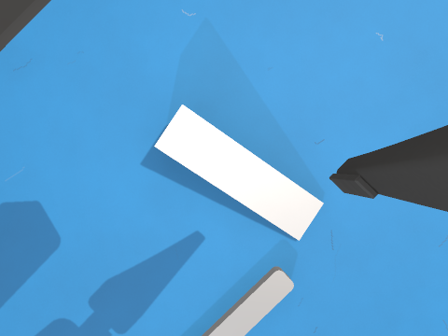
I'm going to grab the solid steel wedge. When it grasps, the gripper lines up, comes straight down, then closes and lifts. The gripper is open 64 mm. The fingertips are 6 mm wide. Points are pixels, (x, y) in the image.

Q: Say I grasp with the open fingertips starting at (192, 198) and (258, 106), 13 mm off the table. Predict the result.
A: It's held firmly, and lifts cleanly.
